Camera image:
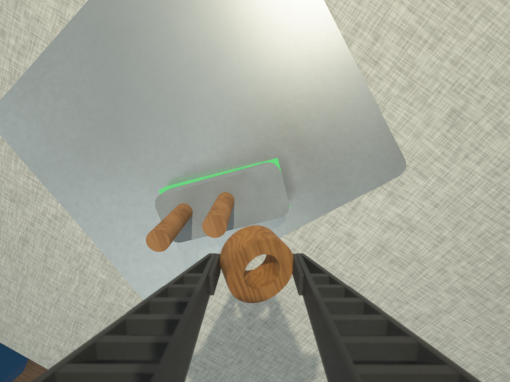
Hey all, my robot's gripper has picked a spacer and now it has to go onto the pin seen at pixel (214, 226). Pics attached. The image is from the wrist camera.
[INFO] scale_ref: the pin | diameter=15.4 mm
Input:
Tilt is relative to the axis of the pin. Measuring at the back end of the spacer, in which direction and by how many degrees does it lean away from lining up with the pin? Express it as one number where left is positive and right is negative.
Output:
-21°
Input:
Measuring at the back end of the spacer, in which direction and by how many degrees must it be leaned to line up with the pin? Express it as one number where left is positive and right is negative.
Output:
+21°
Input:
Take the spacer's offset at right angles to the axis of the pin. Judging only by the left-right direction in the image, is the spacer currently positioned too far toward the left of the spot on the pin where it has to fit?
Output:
No
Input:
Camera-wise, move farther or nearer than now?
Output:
Farther
